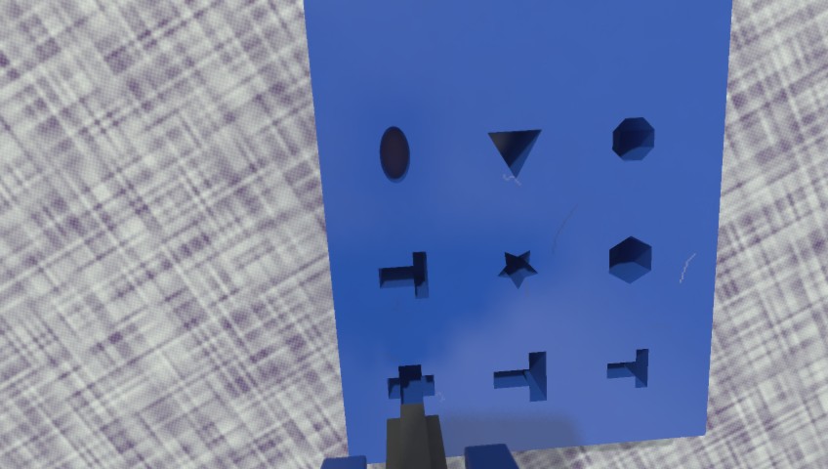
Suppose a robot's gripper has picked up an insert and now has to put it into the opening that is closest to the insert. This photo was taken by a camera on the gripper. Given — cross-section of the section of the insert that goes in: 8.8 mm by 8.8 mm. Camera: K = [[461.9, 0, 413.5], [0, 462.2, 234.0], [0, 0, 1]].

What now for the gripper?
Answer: It's lined up and straight, so slide it straight in.
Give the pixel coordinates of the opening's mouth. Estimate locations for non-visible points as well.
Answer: (411, 387)
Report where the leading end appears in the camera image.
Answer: (413, 425)
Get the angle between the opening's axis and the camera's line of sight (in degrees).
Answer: 29.1°
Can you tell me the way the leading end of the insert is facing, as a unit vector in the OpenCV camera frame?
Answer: [-0.04, -0.19, 0.98]
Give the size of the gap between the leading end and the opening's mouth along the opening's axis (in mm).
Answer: 12.9 mm
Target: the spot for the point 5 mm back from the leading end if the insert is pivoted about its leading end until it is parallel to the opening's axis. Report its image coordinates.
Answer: (414, 444)
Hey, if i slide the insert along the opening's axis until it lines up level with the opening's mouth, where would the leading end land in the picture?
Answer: (410, 387)
